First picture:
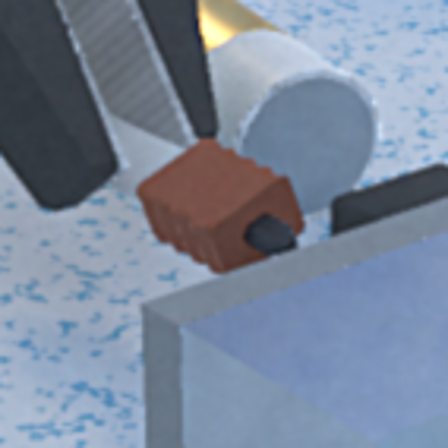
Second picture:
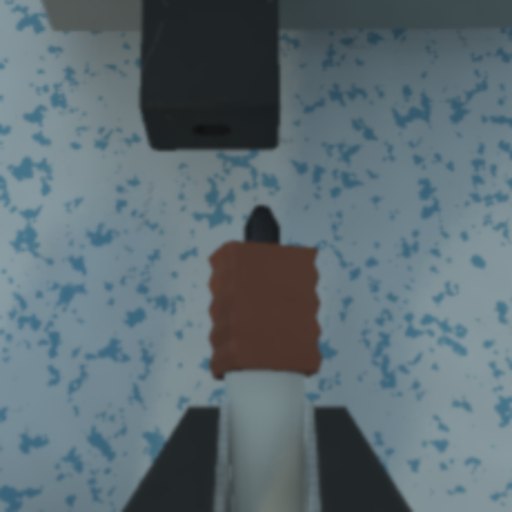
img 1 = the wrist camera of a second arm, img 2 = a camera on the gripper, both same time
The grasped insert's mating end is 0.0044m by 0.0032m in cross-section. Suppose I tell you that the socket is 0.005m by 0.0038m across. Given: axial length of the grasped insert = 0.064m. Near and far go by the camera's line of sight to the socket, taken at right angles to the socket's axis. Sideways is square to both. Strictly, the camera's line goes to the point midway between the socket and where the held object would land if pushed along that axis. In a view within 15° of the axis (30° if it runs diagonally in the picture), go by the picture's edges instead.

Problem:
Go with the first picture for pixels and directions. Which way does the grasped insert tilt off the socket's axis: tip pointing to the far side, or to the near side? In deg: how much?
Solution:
Far side, 1°

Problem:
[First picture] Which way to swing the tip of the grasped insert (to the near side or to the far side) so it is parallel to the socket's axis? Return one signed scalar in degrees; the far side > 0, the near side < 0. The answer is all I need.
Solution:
-1

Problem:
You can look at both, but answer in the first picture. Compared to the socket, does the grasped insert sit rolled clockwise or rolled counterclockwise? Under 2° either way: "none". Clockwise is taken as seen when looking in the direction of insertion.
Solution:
Clockwise

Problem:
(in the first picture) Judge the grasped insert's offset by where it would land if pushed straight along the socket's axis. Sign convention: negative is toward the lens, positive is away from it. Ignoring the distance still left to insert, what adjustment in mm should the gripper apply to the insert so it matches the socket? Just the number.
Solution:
3.2

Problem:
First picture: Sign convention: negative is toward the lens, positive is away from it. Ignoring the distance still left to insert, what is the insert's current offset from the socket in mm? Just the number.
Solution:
-3.2

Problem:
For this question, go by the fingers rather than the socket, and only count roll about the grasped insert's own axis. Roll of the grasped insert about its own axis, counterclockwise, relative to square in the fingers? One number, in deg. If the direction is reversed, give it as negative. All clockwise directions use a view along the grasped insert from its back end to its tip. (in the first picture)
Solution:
-20

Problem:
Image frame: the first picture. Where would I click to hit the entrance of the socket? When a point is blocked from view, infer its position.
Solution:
(386, 240)

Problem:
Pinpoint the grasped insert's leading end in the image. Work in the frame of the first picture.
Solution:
(292, 247)

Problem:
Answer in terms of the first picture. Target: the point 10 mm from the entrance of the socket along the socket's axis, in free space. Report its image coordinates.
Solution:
(328, 210)

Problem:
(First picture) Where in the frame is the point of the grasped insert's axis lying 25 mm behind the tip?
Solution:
(154, 173)

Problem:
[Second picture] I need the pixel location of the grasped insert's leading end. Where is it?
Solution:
(261, 207)

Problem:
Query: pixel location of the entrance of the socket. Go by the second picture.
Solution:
(212, 129)

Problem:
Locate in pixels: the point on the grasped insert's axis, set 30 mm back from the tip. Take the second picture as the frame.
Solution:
(267, 463)

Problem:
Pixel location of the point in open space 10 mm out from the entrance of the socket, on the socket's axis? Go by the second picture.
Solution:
(211, 210)

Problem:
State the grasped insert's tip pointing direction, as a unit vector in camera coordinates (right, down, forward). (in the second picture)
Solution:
[-0.02, -0.95, 0.32]

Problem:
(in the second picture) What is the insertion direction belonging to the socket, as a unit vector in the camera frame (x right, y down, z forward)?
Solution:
[-0.01, -0.95, 0.31]

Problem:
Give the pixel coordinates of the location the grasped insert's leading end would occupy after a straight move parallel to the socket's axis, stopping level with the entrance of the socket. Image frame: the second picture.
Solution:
(261, 136)

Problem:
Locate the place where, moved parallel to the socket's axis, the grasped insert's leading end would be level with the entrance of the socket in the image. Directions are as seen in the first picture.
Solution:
(343, 275)

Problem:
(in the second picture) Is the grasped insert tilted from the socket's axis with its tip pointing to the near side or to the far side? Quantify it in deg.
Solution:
Far side, 1°
